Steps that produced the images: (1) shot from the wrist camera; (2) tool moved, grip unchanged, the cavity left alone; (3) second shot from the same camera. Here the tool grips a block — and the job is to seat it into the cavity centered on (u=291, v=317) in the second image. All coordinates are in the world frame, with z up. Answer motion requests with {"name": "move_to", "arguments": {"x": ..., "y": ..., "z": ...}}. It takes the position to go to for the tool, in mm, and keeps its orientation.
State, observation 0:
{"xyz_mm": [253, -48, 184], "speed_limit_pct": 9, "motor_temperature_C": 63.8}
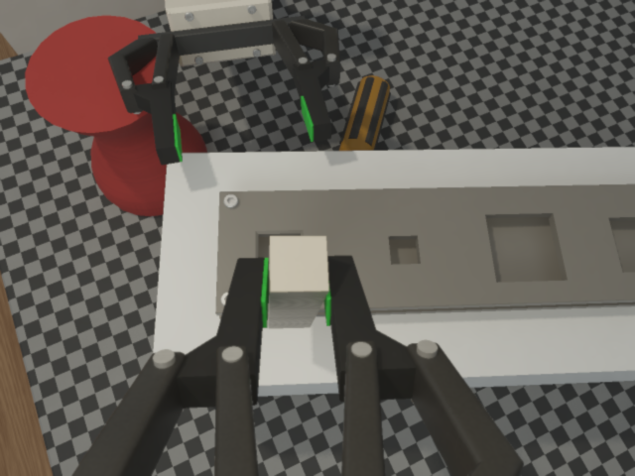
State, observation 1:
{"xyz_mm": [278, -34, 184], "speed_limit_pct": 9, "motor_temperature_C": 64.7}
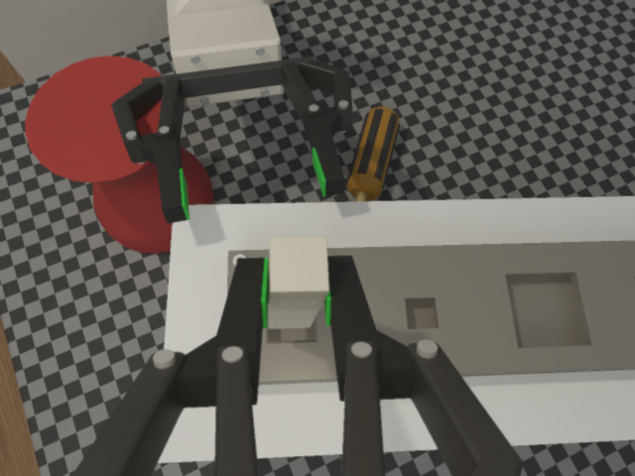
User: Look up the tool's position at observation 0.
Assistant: [253, -48, 184]
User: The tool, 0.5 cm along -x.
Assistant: {"name": "move_to", "arguments": {"x": 273, "y": -34, "z": 184}}
